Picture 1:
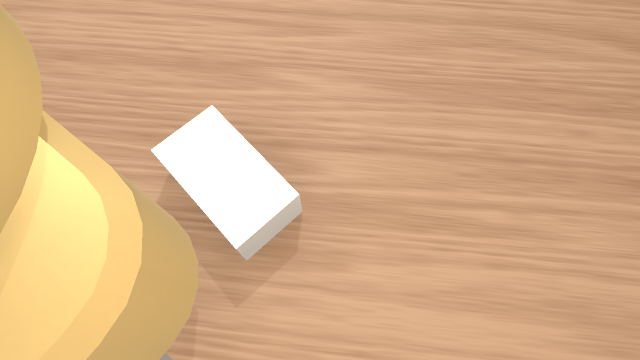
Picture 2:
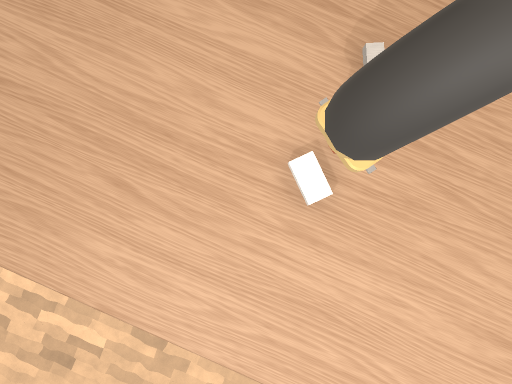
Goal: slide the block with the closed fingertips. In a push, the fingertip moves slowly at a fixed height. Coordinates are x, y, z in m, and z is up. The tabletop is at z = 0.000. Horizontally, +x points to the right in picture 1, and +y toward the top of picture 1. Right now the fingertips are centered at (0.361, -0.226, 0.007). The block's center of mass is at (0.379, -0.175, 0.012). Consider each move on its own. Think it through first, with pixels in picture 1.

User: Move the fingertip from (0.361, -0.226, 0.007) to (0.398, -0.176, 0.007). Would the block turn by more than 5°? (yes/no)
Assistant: Center of mass: (229, 181)
Path: (179, 294) to (271, 187)
Looking along the push, its line passes 0.016 m right of the center of mass.
Pushing on the right turns it counterclockwise.
Answer: yes

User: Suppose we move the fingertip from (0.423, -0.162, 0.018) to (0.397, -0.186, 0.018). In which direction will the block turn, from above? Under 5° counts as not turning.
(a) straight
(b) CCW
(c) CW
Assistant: Center of mass: (229, 181)
Path: (322, 150) to (265, 199)
Looking along the push, its line passes 0.020 m left of the center of mass.
Pushing on the left turns it clockwise.
Answer: c

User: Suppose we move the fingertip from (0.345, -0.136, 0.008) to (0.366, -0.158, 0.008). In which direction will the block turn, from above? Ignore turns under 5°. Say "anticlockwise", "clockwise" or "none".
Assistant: Center of mass: (229, 181)
Path: (171, 114) to (206, 152)
Looking along the push, its line passes 0.002 m left of the center of mass.
That leaves almost no lever to turn it.
Answer: none

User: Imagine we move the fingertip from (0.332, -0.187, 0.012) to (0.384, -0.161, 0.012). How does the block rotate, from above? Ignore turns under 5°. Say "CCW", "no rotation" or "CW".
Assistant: Center of mass: (229, 181)
Path: (125, 205) to (241, 154)
Looking along the push, its line passes 0.011 m left of the center of mass.
Pushing on the left turns it clockwise.
Answer: CW

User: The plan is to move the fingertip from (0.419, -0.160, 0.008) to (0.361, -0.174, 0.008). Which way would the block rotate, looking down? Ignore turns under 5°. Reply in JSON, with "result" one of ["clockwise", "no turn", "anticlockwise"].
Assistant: Center of mass: (229, 181)
Path: (315, 155) to (193, 183)
Looking along the push, its line passes 0.005 m right of the center of mass.
Pushing on the right turns it counterclockwise.
Answer: {"result": "anticlockwise"}

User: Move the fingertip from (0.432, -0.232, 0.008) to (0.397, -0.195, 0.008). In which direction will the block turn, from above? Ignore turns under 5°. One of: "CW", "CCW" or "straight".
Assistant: Center of mass: (229, 181)
Path: (344, 308) to (267, 223)
The line of the push goes through the center of mass.
That leaves almost no lever to turn it.
Answer: straight
